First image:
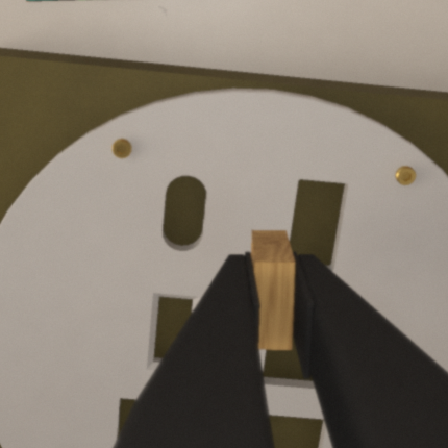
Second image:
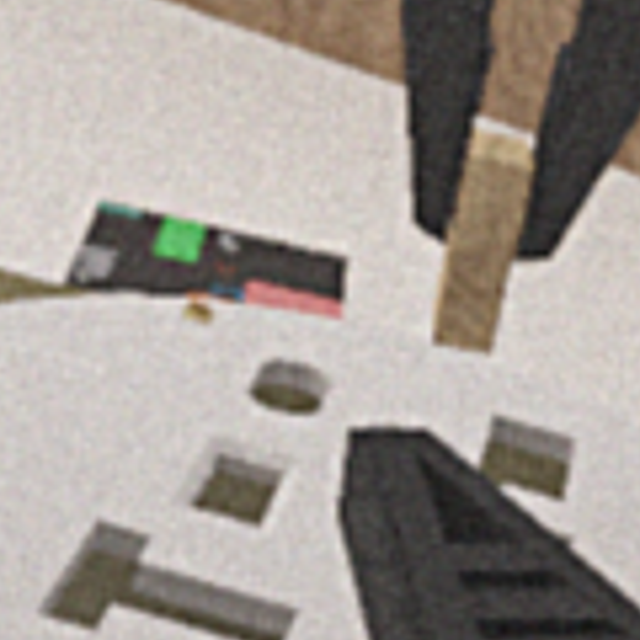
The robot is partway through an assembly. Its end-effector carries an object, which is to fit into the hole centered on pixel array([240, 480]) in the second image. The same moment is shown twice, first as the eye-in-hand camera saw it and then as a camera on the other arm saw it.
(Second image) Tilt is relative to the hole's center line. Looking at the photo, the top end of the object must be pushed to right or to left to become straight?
right
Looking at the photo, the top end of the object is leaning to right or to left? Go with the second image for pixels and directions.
left
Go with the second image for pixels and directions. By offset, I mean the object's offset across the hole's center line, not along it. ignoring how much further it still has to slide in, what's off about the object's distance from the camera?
it's too far
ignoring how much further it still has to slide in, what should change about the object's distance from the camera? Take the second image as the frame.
make it closer
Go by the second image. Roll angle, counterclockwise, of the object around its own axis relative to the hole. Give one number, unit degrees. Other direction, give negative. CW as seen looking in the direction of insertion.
5.6
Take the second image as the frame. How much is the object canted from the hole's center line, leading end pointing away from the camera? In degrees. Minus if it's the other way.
-4.7
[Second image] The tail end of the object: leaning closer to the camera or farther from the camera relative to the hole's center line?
farther
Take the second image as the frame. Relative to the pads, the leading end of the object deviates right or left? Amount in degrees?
right, 2.7 deg
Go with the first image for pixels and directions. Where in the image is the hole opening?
[172, 333]
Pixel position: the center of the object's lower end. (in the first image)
[267, 268]
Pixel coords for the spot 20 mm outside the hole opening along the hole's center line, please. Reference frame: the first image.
[170, 369]
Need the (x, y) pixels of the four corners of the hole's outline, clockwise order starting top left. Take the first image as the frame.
[158, 298], [193, 301], [186, 367], [152, 364]
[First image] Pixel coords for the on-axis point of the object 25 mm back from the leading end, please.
[273, 303]
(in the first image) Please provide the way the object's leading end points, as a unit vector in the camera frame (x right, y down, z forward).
[0.05, -0.24, 0.97]
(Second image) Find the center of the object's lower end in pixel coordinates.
[461, 332]
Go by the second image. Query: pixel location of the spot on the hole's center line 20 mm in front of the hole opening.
[273, 344]
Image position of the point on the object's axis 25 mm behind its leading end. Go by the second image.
[496, 161]
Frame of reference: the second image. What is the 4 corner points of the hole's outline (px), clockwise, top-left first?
[221, 441], [290, 461], [260, 523], [187, 501]
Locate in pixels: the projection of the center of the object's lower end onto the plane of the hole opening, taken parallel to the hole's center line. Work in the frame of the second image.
[429, 445]
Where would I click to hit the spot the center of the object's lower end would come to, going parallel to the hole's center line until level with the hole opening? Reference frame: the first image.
[262, 243]
